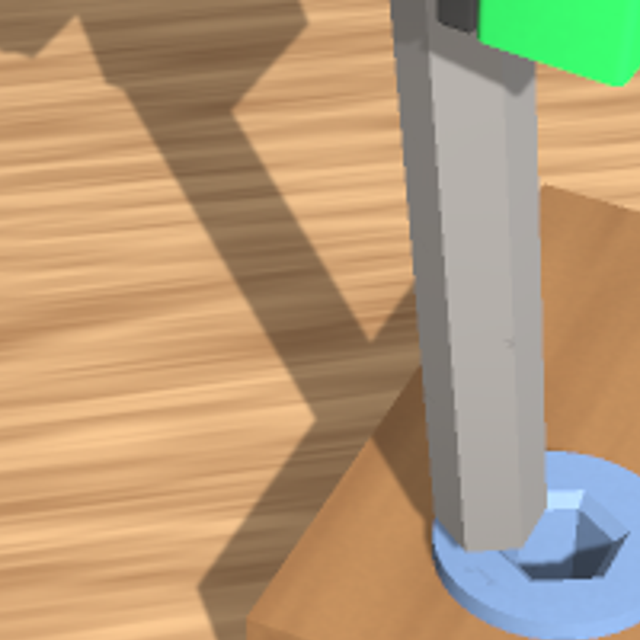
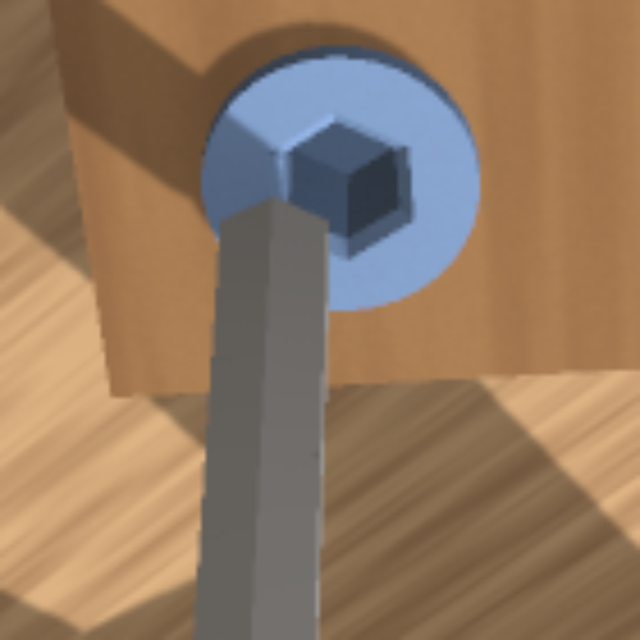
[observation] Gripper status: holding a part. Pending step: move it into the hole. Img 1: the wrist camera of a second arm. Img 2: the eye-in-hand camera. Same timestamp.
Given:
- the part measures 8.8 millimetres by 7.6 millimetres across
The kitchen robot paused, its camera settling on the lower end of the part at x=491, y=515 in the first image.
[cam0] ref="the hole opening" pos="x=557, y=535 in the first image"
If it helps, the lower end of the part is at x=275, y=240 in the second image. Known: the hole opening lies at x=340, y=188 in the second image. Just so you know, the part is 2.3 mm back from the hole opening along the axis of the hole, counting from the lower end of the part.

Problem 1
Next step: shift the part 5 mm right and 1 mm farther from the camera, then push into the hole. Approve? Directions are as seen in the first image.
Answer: Not yet. Tilt the part's tail end 4° right and 10° farther from the camera, pivoting on its tip. Turn it 4° counterclockwise, as seen from its tail end. Then make that move, and slide it straight in.
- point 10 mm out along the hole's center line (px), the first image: x=567, y=437
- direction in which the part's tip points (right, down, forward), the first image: [0.04, 0.47, 0.88]
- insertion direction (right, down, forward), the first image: [-0.05, 0.61, 0.79]
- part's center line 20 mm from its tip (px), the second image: x=266, y=439
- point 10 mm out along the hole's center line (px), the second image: x=337, y=260
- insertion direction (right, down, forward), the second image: [0.00, -0.68, 0.73]
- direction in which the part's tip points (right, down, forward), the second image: [0.00, -0.81, 0.59]
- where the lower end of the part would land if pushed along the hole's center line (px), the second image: x=277, y=224
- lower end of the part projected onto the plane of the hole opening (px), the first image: x=489, y=537

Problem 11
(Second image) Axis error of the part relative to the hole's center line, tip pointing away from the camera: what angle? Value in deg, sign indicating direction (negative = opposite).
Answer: -11

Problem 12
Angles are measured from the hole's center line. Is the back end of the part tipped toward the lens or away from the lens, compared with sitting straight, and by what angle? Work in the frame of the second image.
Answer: Away from the lens, 11°
